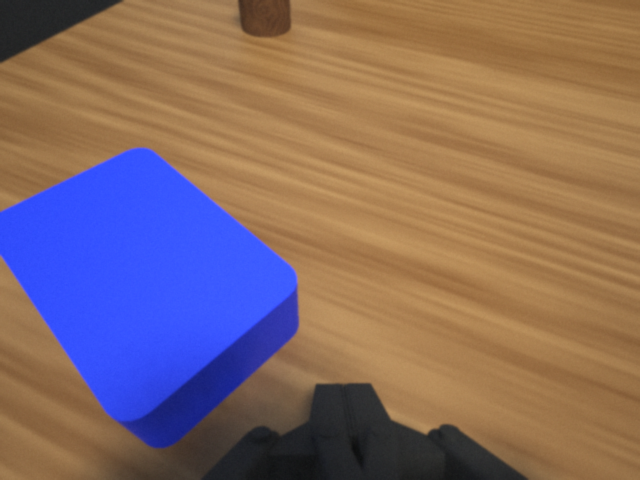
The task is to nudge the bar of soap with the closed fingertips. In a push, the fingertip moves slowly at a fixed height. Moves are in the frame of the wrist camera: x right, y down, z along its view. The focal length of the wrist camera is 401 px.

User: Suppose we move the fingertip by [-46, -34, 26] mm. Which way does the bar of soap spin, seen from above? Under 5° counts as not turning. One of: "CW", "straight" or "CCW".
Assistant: CCW

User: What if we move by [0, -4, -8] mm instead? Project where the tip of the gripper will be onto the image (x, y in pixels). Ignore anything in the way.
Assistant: [345, 400]

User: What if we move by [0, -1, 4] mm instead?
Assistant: [342, 394]
